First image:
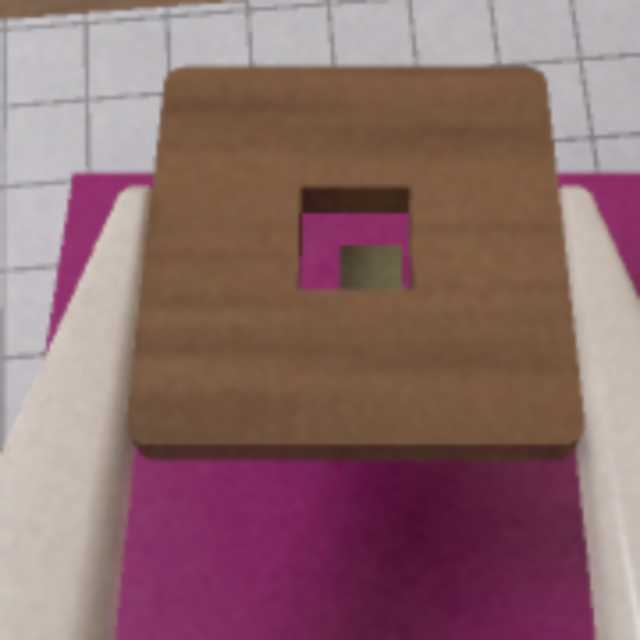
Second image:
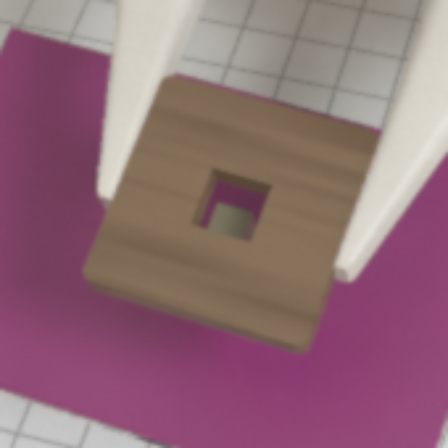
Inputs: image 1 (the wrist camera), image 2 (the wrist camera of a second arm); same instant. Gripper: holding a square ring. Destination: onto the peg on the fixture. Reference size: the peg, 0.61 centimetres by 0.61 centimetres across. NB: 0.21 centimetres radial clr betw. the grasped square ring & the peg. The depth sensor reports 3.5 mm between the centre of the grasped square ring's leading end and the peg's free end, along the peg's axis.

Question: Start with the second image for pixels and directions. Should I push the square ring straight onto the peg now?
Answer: Yes. It's lined up and straight, so guide it straight on.

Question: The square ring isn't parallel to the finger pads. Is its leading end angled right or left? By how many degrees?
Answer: 0°
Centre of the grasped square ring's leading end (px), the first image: (355, 261)
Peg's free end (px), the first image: (371, 273)
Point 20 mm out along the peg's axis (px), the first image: (373, 170)
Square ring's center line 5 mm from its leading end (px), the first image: (355, 237)
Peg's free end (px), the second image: (228, 223)
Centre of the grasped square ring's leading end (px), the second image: (235, 216)
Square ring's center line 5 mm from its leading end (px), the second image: (231, 205)
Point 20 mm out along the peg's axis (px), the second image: (212, 175)
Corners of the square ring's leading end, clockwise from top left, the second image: (169, 86), (382, 145), (307, 357), (86, 288)
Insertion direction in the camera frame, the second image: [0.11, 0.36, 0.93]
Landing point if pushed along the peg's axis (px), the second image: (237, 224)
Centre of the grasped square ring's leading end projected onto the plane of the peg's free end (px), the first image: (355, 276)
